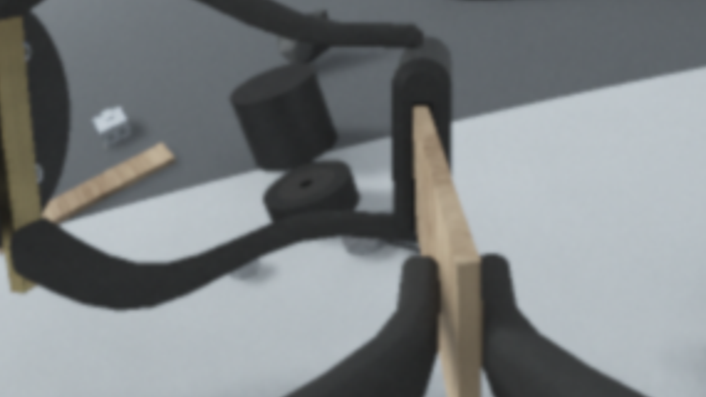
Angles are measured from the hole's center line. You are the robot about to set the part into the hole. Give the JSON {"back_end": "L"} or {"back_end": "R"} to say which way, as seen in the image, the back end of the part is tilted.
{"back_end": "R"}
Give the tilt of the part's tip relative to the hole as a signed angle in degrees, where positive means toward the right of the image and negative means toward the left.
-5°
